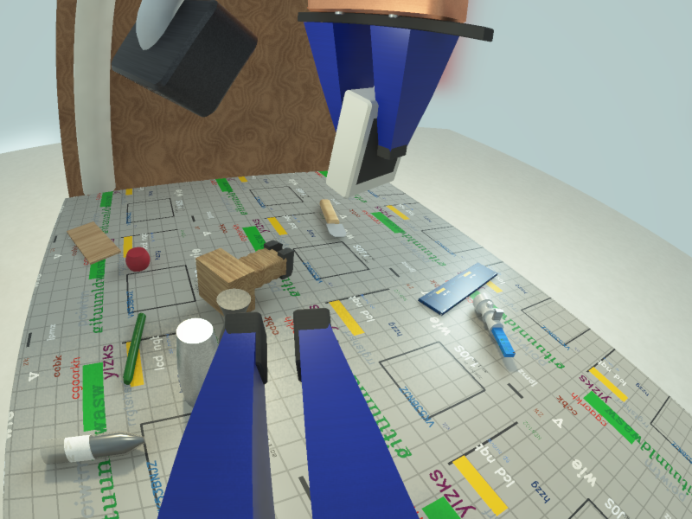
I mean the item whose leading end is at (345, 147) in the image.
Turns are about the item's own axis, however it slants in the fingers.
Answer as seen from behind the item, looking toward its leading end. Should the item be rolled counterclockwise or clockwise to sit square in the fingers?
clockwise
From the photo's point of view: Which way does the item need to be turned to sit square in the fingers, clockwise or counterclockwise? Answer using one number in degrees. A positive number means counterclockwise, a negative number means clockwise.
12
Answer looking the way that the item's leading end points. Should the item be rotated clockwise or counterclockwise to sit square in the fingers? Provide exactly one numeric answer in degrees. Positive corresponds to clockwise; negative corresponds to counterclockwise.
12
